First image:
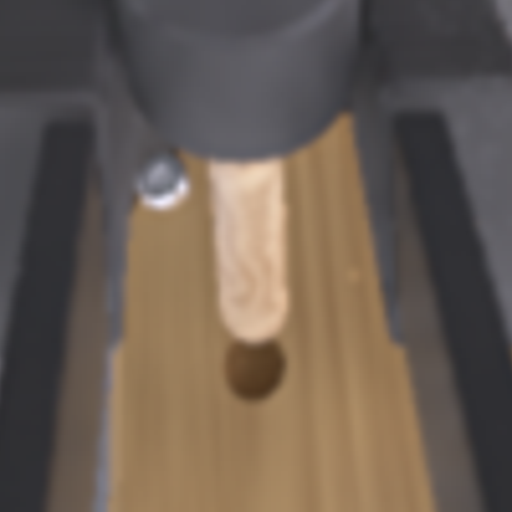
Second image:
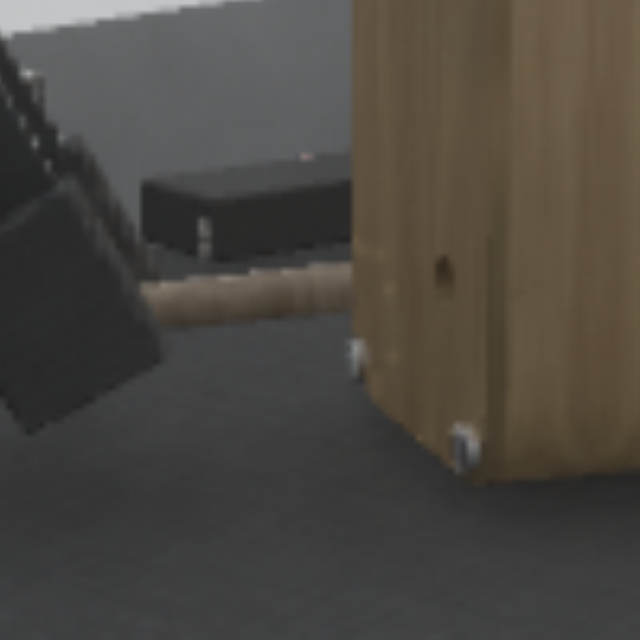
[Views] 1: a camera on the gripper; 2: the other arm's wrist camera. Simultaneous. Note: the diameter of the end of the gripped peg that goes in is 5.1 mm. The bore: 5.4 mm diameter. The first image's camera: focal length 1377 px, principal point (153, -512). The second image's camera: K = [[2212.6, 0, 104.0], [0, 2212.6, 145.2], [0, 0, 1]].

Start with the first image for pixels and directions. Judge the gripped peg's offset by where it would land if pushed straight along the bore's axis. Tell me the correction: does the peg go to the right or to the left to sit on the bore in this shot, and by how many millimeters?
To the left, 2 millimeters

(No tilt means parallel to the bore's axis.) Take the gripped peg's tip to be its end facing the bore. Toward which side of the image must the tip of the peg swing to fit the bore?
Right

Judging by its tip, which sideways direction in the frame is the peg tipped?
Left

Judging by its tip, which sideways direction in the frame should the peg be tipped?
Right

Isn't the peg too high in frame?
Yes

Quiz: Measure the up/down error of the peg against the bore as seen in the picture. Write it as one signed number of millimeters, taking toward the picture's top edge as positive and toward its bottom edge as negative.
+1 mm

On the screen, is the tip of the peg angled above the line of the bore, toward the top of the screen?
No
